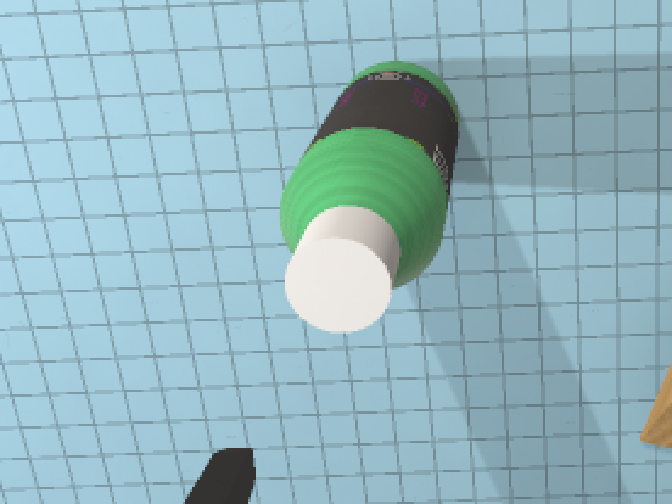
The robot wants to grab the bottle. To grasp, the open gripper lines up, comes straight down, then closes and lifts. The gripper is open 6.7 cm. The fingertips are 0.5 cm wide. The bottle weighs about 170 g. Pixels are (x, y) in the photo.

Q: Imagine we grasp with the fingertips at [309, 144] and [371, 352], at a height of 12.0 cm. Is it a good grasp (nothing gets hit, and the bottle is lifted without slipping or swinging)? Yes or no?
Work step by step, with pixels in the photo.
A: Way in: clear.
The fingers overlap it by 2.2 cm from their tips.
Width at the pads: 2.7 cm
Once gripped, the pads press on it head-on.
Weight: about 170 g
Center of mass: [378, 174], 0.3 cm horizontally from the middle of where it's gripped
The pads can hold that.
Answer: Yes
